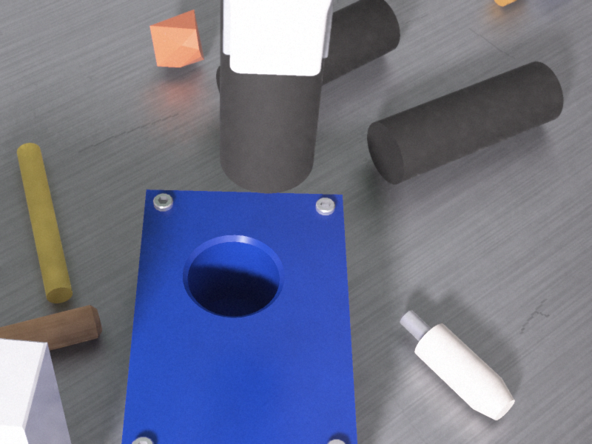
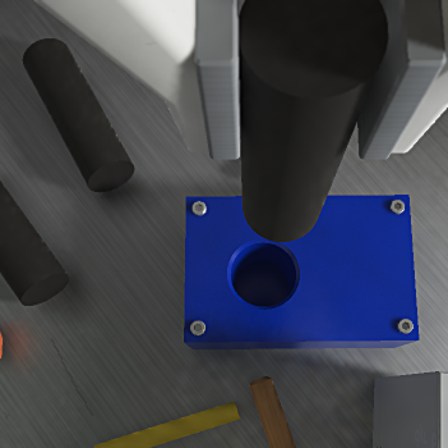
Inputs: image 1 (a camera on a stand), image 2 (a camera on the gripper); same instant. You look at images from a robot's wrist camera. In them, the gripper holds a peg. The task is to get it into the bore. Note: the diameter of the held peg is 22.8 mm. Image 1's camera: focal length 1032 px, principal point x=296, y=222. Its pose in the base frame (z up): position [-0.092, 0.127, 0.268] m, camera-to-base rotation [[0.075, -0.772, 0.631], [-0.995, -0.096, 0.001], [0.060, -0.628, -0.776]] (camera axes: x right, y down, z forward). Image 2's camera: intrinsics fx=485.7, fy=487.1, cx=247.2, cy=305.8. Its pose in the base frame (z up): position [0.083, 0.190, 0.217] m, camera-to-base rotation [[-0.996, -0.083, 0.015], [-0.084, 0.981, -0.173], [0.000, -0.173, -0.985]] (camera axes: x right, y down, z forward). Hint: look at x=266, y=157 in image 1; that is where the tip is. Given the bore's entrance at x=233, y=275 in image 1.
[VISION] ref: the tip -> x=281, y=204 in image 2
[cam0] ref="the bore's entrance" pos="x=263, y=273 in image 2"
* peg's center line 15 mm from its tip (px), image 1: x=269, y=113
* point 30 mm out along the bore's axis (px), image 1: x=235, y=207
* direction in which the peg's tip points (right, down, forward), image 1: [-0.06, 0.63, 0.78]
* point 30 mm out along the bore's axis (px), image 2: x=266, y=252
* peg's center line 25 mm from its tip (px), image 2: x=288, y=164
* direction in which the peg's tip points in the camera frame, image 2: [0.00, 0.17, 0.98]
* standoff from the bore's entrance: 53.6 mm
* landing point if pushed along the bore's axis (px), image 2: x=272, y=255
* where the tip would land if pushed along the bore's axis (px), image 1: x=259, y=285
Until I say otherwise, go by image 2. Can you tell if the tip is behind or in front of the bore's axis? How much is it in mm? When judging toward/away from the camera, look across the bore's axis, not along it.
behind, 7.9 mm
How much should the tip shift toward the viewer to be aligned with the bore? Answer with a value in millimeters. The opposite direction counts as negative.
7.9
